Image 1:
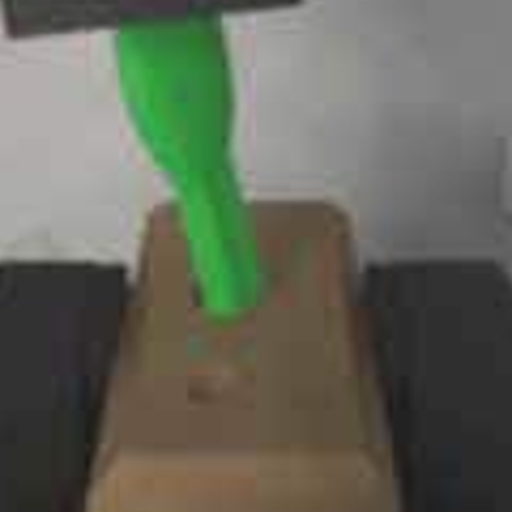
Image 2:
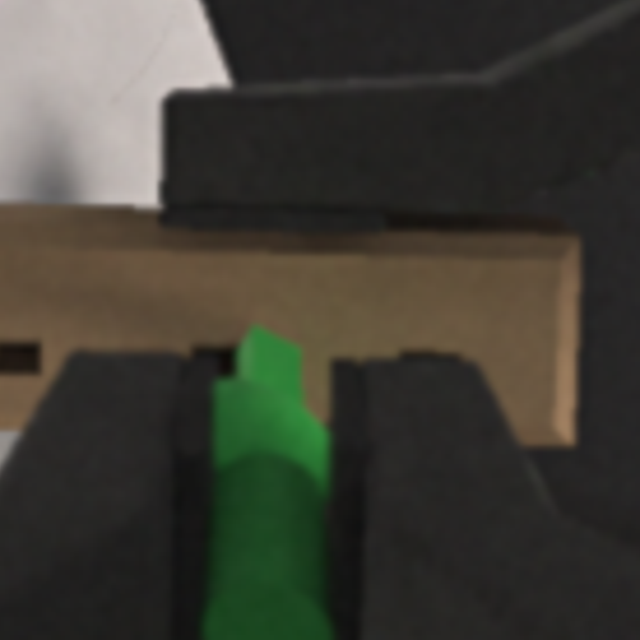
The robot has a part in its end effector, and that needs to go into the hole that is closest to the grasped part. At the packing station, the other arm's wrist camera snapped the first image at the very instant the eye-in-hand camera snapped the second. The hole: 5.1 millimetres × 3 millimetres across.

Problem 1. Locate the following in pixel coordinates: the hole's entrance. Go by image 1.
(215, 292)

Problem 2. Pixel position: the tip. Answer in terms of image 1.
(237, 301)

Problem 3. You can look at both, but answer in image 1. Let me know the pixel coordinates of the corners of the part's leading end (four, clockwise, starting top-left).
(208, 314), (237, 288), (265, 287), (237, 313)

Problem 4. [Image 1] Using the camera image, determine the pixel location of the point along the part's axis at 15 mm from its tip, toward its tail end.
(186, 103)

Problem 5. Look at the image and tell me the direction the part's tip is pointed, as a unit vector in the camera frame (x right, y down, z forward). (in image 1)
[0.23, 0.95, 0.22]

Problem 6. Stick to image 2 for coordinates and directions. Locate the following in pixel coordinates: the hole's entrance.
(220, 363)

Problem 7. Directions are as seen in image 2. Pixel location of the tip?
(270, 346)

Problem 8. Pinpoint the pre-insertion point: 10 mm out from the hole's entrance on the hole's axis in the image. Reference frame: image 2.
(216, 388)

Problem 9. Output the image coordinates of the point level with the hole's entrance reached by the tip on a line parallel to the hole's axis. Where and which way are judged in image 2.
(270, 345)

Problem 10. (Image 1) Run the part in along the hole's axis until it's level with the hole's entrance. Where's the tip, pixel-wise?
(237, 312)

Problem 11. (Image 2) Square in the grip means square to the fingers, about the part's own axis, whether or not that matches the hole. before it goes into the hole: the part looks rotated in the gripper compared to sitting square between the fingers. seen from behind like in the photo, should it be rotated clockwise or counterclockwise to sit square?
counterclockwise

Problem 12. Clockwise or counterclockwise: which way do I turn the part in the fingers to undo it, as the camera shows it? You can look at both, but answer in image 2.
counterclockwise

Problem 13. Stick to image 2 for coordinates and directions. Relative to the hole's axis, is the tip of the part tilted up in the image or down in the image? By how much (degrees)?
Up, 14°

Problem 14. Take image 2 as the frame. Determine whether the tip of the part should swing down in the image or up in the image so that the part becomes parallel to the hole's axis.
Down

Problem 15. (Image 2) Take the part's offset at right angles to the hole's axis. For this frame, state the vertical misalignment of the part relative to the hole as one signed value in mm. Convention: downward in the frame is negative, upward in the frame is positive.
+1.6 mm

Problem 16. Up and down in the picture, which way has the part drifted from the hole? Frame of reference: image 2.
Up

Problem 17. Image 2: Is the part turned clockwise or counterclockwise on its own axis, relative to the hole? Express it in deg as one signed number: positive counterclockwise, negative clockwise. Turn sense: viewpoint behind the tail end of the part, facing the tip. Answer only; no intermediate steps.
-27

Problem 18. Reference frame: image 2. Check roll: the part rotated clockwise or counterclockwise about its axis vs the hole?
Clockwise

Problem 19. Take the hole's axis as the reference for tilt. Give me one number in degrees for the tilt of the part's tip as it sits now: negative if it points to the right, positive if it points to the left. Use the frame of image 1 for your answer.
-14°

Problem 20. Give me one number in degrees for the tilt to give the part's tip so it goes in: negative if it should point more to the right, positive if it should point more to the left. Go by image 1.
+14°
